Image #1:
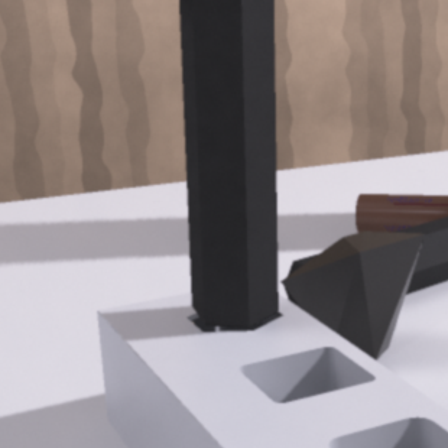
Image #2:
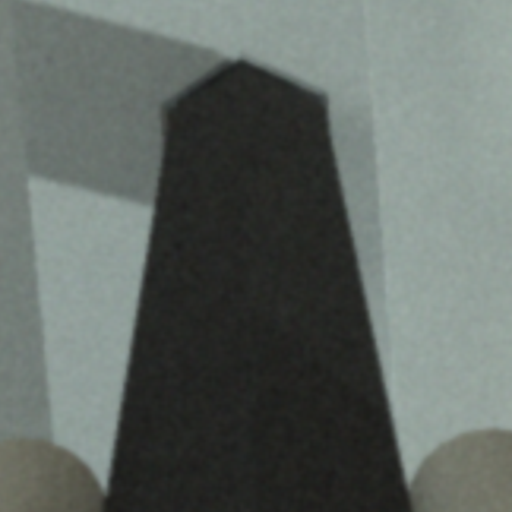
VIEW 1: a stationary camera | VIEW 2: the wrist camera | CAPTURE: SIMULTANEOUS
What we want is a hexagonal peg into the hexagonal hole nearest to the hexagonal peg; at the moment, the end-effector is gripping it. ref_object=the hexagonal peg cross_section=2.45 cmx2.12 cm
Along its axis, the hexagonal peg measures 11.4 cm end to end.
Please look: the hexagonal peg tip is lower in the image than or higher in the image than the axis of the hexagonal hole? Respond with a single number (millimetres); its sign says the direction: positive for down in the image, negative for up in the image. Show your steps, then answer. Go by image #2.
Leading end at (248, 148), hexagonal hole at (247, 146)
Gap along the axis ≈ 1.4 mm
Pushed straight in, it lands at (248, 146)
Its miss has a component of 0.2 px up in the image
Scale that way ≈ 7.03 px/mm
Offset = 0.2 / 7.03 = 0.0 mm
So: 0.0
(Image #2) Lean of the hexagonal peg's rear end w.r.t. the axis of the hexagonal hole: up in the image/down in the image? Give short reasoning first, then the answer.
Leading end at (248, 148)
50 mm back along its center line: (251, 288)
If it were straight, that would be at (248, 236)
The difference has a component of 52.5 px down in the image
At about 9.3 px/mm, that's 52.5 / 9.3 = 5.6 mm
Its rear end leans asin(5.6 / 50) = 6° that way, so its leading end points up in the image
So: down
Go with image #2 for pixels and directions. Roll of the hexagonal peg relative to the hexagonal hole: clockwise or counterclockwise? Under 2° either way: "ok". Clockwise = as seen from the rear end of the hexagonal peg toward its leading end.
clockwise
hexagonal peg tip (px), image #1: (235, 311)
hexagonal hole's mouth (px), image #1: (235, 316)
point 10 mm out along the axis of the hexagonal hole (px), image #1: (232, 282)
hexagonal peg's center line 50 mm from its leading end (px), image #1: (230, 139)
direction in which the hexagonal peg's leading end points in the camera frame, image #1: [-0.02, 0.95, 0.32]
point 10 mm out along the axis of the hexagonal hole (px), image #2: (247, 160)
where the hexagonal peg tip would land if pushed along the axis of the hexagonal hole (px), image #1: (235, 316)
